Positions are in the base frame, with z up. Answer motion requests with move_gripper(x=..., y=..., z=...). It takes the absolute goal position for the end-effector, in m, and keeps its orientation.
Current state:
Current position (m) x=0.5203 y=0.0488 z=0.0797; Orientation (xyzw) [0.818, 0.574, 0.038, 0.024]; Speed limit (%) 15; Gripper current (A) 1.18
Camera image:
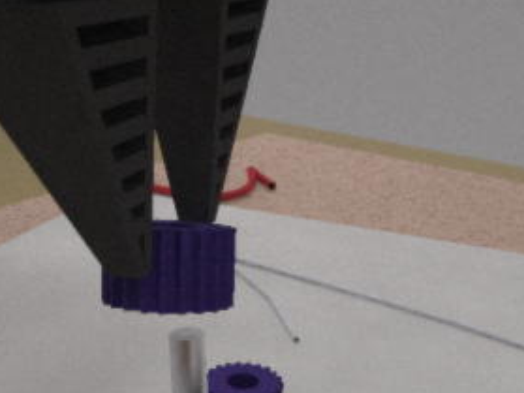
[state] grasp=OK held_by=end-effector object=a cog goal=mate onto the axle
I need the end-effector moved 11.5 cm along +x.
move_gripper(x=0.6353, y=0.0488, z=0.0797)
